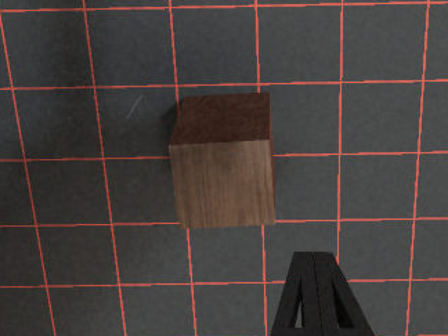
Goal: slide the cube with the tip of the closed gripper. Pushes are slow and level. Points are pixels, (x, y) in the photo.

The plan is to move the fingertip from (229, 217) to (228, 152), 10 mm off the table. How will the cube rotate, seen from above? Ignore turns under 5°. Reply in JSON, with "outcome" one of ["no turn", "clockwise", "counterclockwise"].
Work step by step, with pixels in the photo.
In the photo, it goes mostly up.
The center of mass is at (227, 156). Projected to the push's height, it's at (229, 144).
The push's line passes through the center of mass.
Pushing up, through the center of mass, slides it with almost no turn.
Answer: {"outcome": "no turn"}
